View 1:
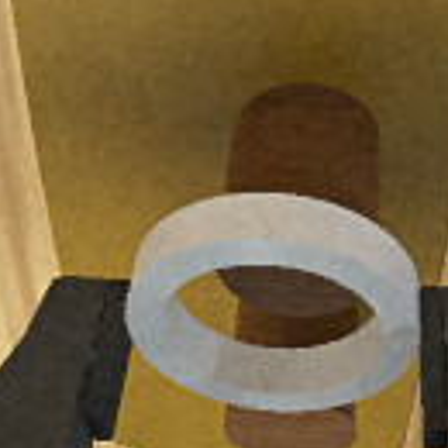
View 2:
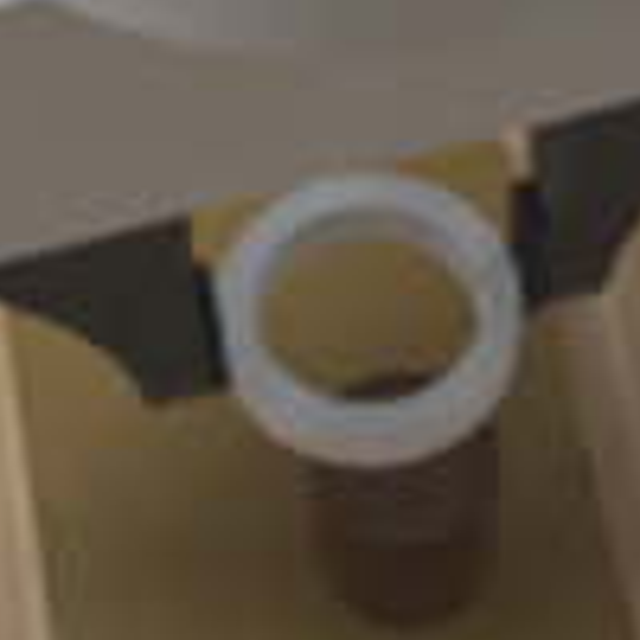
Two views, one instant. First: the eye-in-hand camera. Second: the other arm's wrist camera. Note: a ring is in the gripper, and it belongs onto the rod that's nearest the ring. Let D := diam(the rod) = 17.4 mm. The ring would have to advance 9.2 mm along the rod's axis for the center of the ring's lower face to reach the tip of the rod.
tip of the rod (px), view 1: [296, 267]
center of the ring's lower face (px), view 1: [276, 288]
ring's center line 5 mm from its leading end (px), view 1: [272, 331]
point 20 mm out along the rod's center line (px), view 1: [284, 432]
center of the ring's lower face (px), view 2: [368, 333]
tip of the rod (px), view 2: [403, 455]
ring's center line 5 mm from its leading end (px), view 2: [367, 305]
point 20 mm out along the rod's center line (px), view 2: [402, 350]
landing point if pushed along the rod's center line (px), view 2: [370, 381]
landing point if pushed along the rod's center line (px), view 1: [283, 215]
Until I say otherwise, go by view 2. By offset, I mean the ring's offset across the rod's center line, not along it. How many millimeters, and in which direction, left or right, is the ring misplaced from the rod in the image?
2.9 mm, left
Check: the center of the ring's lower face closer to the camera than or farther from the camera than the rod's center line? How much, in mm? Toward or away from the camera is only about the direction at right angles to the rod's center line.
farther, 7.5 mm
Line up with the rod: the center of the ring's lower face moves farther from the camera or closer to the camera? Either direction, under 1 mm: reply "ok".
closer
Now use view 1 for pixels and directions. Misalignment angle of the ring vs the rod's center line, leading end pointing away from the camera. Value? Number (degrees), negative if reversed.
0
